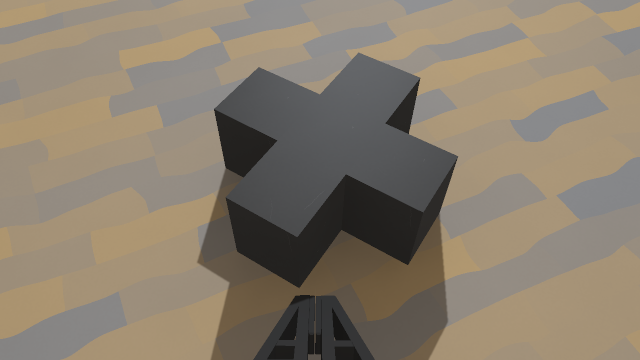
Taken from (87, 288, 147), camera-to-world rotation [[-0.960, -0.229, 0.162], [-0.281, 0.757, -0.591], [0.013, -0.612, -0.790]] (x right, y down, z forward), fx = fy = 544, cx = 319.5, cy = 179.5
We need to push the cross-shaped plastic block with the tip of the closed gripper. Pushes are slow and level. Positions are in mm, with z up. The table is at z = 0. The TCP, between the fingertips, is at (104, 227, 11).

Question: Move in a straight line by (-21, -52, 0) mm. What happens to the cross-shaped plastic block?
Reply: It slides, and turns counterclockwise by about 35° (seen from above).

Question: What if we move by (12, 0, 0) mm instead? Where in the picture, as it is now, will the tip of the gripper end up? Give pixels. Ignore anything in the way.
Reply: (272, 292)

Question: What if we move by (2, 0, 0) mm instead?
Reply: (309, 303)

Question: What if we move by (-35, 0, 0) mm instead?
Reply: (443, 340)

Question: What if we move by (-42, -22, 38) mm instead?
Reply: (523, 194)
